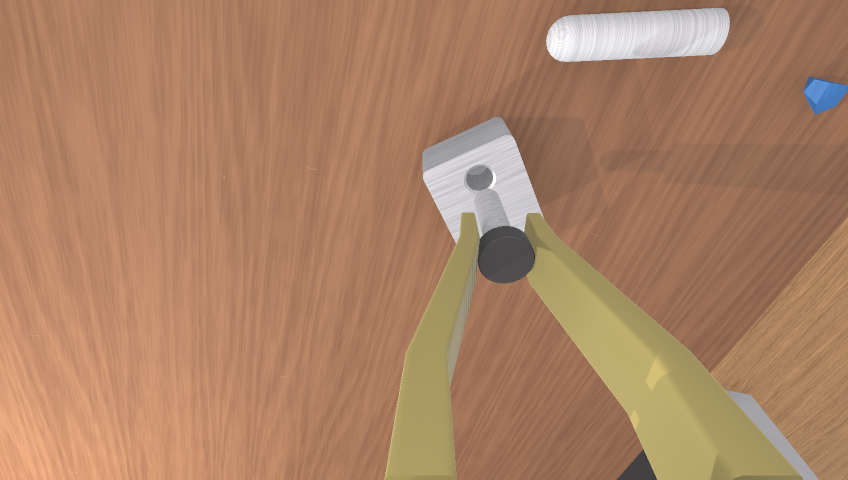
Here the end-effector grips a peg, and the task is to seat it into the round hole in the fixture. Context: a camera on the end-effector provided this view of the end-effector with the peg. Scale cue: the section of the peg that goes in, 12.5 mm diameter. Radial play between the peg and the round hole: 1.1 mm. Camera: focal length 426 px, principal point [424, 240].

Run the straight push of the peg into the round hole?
Yes. It's lined up and straight, so push it straight in.
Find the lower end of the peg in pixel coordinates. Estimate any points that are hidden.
[486, 199]
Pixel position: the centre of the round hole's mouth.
[479, 179]
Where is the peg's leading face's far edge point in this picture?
[488, 207]
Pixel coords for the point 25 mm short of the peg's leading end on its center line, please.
[494, 223]
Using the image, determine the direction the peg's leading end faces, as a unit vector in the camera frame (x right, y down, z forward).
[-0.02, -0.51, 0.86]
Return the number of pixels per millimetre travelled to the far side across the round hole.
1.7
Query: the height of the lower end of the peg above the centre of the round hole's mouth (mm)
25.2
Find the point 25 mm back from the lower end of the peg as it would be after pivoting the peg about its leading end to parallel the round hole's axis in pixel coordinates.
[493, 224]
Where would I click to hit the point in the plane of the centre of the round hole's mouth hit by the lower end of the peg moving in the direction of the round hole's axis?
[480, 178]
